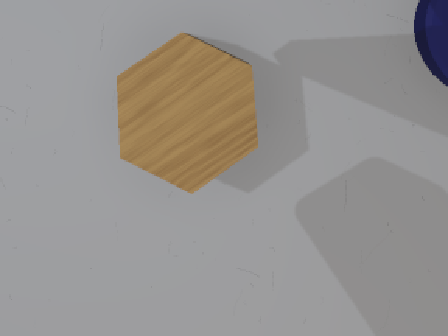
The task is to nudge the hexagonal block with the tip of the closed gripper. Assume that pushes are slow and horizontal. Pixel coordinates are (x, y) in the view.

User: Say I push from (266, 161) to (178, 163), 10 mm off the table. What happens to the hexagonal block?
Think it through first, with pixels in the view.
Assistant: In the view, it goes mostly left.
The center of mass is at (190, 105).
The push's line passes below the center of mass.
Pushing left, below the center of mass, turns it clockwise.
Answer: It slides, and turns clockwise by about 20° (seen from above).
